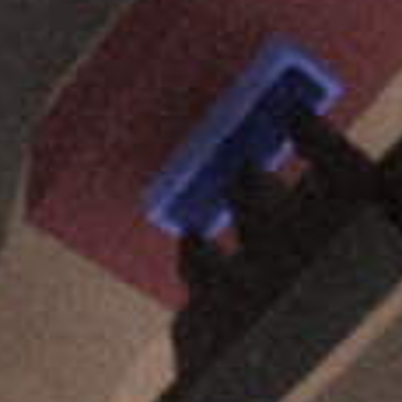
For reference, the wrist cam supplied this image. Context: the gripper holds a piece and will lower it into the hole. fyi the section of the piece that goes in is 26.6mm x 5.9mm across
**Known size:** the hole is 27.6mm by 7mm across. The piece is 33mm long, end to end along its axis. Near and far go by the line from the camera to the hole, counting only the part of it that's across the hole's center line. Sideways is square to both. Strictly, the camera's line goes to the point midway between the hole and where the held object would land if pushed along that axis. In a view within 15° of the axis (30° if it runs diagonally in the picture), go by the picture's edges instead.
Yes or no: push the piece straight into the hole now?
Yes. It's lined up and straight, so guide it straight in.

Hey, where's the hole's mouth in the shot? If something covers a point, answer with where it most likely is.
[243, 154]

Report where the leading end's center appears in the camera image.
[253, 183]

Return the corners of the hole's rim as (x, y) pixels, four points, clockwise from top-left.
[290, 60], [331, 91], [199, 241], [159, 215]

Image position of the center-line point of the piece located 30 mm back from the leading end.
[298, 320]

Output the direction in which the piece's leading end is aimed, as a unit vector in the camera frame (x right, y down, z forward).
[0.01, -0.54, 0.84]

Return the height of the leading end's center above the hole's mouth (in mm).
8 mm

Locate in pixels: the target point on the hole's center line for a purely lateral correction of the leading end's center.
[253, 183]

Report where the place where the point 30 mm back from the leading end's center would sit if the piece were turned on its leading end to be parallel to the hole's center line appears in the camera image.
[298, 320]

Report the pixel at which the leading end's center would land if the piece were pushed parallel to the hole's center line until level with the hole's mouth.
[243, 154]
